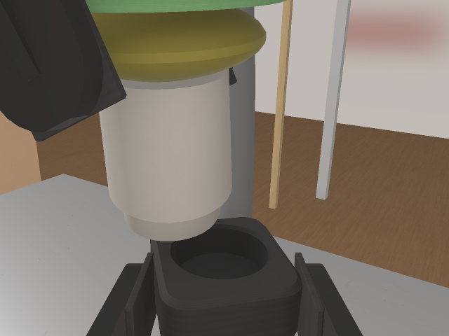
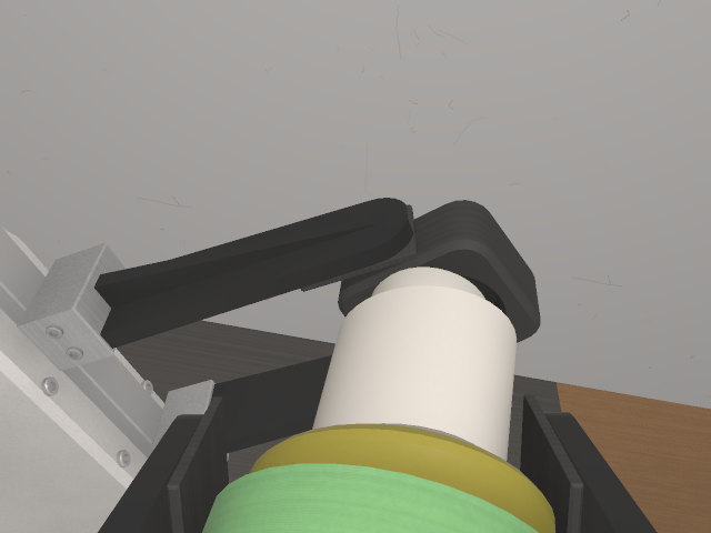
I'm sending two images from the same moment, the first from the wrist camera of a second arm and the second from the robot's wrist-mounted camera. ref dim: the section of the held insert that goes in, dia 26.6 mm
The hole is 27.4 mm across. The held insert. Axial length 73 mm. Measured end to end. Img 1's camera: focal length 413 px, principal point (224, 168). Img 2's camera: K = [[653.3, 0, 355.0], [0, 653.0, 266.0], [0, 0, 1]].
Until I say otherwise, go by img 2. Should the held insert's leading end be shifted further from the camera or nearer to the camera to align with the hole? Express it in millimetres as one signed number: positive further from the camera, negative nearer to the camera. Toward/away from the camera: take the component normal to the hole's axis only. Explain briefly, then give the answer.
Img 2: tip at (430, 309), hole at (445, 317)
Img 1: tip at (173, 214), hole at (221, 248)
Let g be the gap along the axis, d the offset away from img 2's camera, and s the offset to the right in img 2
s ≈ -3.4 mm
In img 2 it looks -1.6 mm out along the axis: 0.73 g + 0.68 d + 0.01 s = -1.6
In img 1 it looks -13.8 mm across the axis (right is positive): 0.96 d + 0.29 s = -13.8
Solving: g = 10.3 mm, d = -13.3 mm
Answer: 13.3
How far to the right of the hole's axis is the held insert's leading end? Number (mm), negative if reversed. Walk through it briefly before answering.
Tip at (430, 309), hole at (445, 317)
Gap along the axis ≈ 10.3 mm
Pushed straight in, it lands at (431, 277)
Its miss has a component of 14.6 px to the left
Scale that way ≈ 4.23 px/mm
Offset = 14.6 / 4.23 = 3.5 mm
Answer: -3.5
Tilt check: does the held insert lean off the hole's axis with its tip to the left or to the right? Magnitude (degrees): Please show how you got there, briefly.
Tip at (430, 309)
30 mm back along its center line: (409, 424)
If it were straight, that would be at (426, 426)
The difference has a component of 17.3 px to the left
At about 5.38 px/mm, that's 17.3 / 5.38 = 3.2 mm
Its tail end leans asin(3.2 / 30) = 6° that way, so its tip points to the right
Answer: 6 degrees right
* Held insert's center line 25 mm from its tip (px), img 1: (167, 131)
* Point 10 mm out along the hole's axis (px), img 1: (222, 217)
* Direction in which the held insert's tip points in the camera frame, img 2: [0.21, -0.66, 0.72]
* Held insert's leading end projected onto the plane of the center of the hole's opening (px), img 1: (173, 245)
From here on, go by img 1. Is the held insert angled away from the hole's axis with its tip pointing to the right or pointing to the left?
Right
